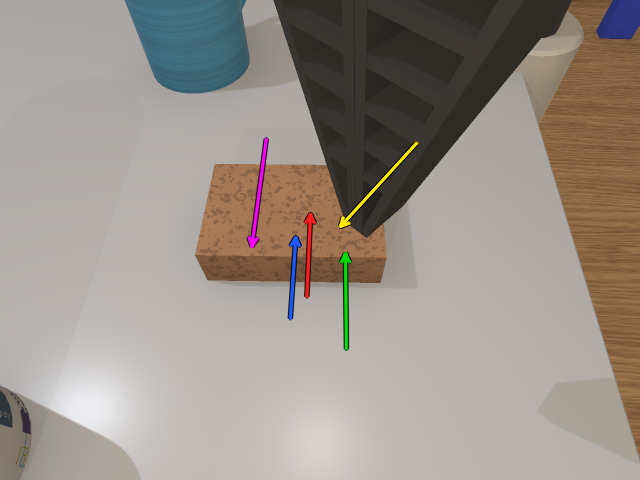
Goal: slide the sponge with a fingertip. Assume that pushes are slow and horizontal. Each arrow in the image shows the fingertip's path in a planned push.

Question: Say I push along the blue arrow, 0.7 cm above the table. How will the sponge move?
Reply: It slides along with almost no turn.
